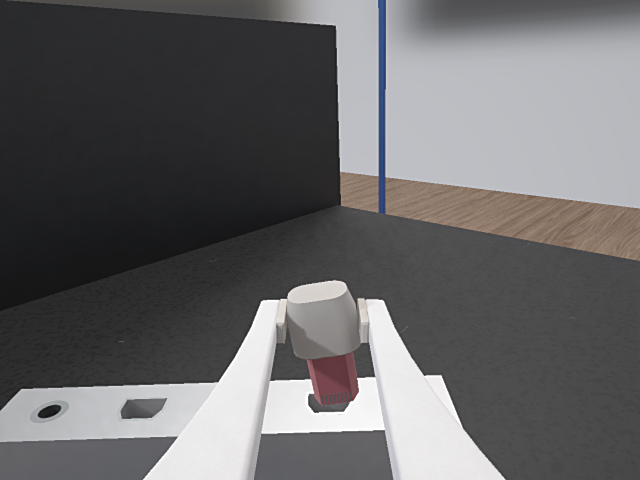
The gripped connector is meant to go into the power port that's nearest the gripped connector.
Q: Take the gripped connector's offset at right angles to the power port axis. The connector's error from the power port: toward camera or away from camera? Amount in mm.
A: Toward camera, 12.1 mm.

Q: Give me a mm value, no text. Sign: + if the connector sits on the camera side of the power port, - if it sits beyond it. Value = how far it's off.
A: 12.1

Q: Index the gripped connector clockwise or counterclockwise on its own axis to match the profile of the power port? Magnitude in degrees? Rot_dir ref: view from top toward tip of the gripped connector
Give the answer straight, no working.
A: 0 degrees

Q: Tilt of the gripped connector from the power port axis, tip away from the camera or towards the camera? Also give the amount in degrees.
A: away, 3 degrees

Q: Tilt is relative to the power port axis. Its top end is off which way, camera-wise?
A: Toward the camera.

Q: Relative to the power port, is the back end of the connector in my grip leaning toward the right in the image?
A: No

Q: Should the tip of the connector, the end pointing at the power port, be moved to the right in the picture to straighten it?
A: No

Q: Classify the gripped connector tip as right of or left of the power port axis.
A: right

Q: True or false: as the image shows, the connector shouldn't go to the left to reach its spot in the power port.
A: False
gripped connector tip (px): (337, 393)
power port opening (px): (328, 402)
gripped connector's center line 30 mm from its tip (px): (319, 304)
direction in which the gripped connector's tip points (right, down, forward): [0.17, 0.92, 0.36]
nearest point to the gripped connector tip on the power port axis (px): (327, 369)
